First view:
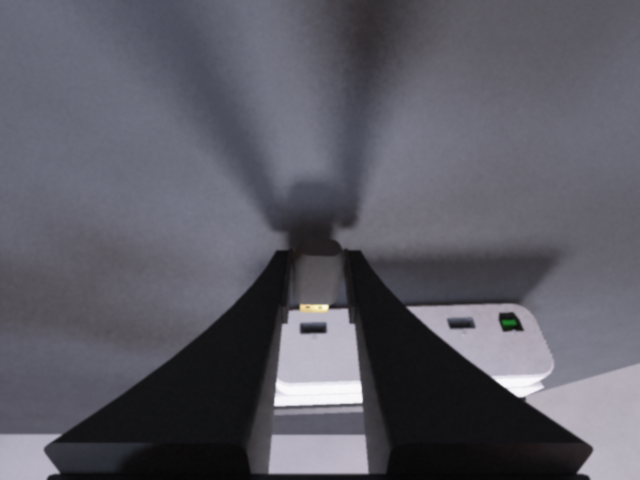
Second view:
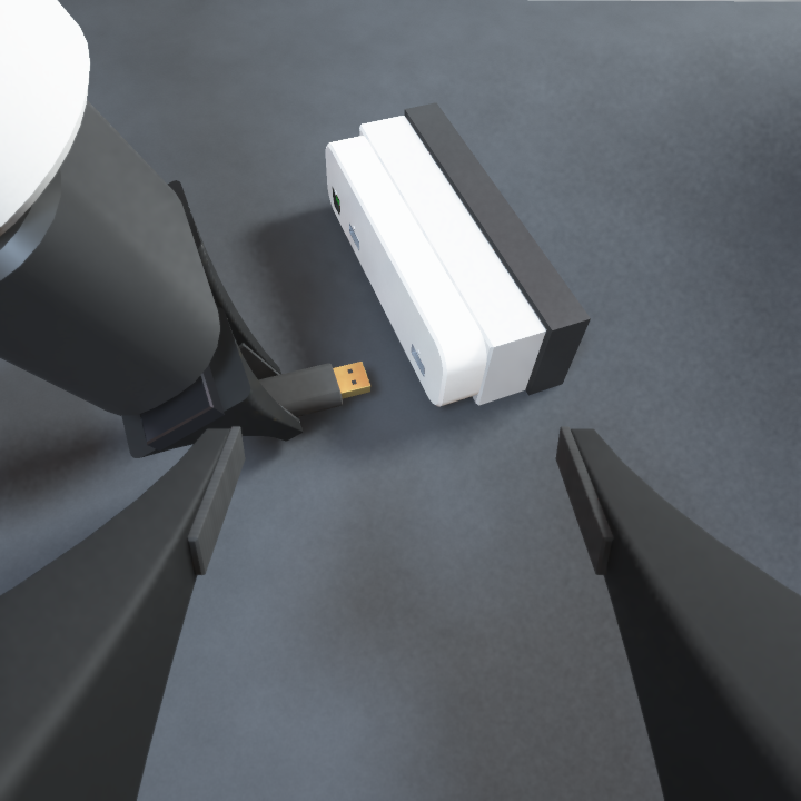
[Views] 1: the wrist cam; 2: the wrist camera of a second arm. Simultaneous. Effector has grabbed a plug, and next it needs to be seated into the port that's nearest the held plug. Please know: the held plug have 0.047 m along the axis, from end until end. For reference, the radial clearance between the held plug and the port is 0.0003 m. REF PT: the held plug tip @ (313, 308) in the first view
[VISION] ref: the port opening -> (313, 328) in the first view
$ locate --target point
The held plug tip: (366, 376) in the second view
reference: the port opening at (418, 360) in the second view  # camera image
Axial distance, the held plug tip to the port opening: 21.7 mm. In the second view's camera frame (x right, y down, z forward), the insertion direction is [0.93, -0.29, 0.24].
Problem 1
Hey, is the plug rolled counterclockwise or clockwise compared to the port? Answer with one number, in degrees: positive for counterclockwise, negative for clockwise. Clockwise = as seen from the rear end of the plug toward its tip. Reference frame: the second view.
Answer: -2

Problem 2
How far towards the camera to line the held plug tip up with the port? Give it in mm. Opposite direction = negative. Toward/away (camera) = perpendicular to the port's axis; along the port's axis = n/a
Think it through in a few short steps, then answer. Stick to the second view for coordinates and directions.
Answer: The second view: tip at (366, 376), port at (418, 360)
The first view: tip at (313, 308), port at (313, 328)
Let g be the gap along the axis, d the offset away from the second view's camera, and s the offset downward in the second view
s ≈ 0.1 mm
In the second view it looks 21.0 mm out along the axis: 0.96 g + 0.28 d = 21.0
In the first view it looks 8.6 mm out along the axis: 0.37 g + 0.77 d + 0.51 s = 8.6
Solving: g = 21.7 mm, d = 0.7 mm
Answer: 0.7
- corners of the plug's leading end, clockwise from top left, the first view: (300, 302), (326, 303), (327, 313), (299, 312)
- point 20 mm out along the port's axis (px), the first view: (312, 311)
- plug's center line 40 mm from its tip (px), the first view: (319, 259)
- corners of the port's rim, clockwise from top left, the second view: (412, 344), (424, 368), (423, 376), (411, 352)
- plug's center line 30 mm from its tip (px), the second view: (290, 395)
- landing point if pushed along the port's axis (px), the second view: (417, 360)
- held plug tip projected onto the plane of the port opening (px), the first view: (313, 326)
